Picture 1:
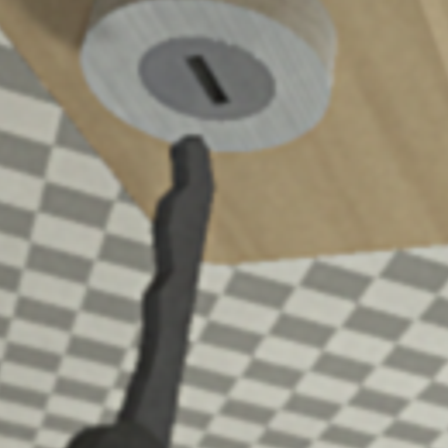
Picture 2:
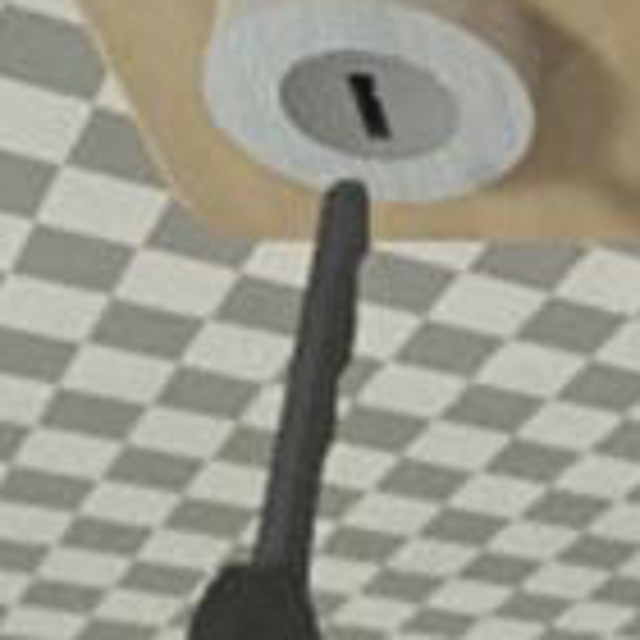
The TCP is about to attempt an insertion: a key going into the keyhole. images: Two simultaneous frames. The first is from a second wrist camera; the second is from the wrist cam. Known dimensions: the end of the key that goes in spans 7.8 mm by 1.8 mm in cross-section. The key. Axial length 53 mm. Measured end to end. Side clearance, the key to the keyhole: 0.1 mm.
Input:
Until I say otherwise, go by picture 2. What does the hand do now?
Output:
It's lined up and straight, so guide it straight in.
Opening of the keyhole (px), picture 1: (207, 80)
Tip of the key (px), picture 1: (196, 141)
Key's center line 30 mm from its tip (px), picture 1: (144, 420)
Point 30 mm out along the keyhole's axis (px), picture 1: (159, 341)
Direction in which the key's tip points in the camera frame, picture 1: [0.00, -0.83, 0.56]
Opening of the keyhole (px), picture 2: (370, 107)
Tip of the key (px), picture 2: (355, 188)
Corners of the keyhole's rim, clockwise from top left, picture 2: (345, 73), (372, 73), (393, 138), (368, 138)
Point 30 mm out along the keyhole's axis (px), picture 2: (306, 452)
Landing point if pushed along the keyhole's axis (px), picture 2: (370, 107)
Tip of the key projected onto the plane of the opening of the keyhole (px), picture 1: (207, 80)
